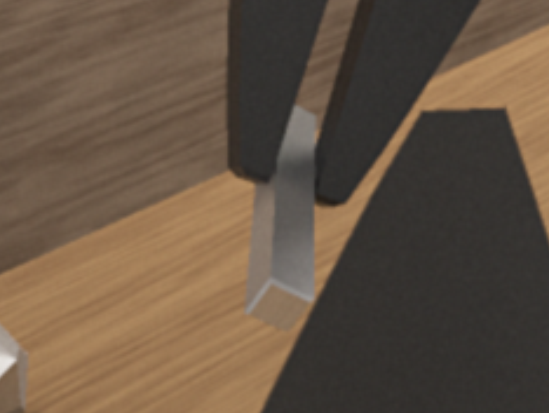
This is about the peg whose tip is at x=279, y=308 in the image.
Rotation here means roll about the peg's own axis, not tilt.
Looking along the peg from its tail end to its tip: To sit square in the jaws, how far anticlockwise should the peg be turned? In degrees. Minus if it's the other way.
-6
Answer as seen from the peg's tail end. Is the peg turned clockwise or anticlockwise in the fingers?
anticlockwise
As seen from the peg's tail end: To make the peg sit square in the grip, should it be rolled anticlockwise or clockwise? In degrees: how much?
clockwise, 6 deg
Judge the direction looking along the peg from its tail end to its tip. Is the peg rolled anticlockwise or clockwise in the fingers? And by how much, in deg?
anticlockwise, 6 deg
